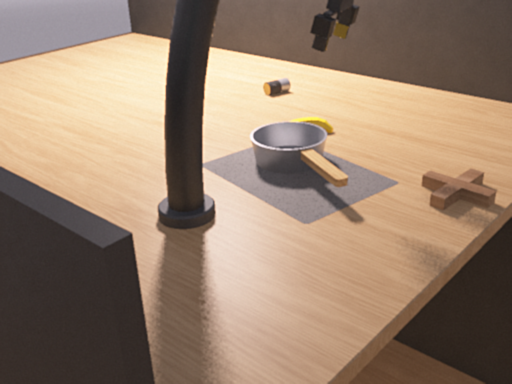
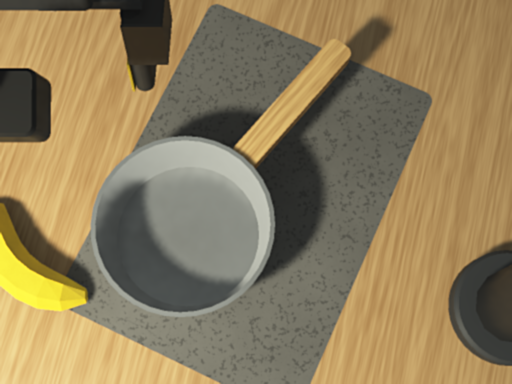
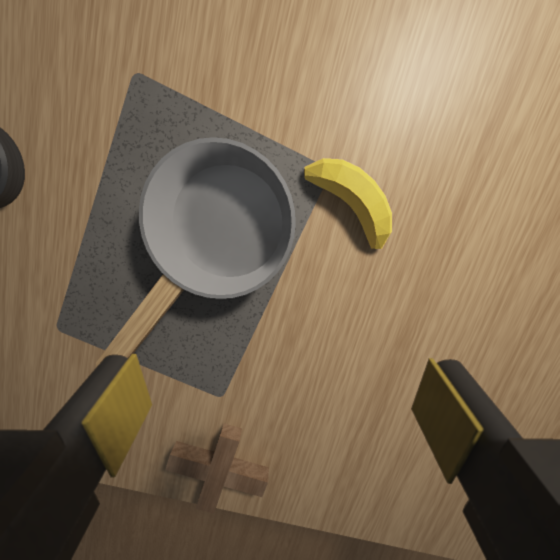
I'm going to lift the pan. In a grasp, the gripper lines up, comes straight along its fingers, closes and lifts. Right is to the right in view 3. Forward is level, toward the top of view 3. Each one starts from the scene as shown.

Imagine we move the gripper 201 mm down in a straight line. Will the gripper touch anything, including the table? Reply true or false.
true

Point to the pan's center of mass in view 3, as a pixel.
(219, 230)

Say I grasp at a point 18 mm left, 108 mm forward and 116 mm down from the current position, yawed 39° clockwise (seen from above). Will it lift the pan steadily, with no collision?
No

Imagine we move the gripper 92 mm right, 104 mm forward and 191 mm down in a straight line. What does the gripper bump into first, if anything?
The banana
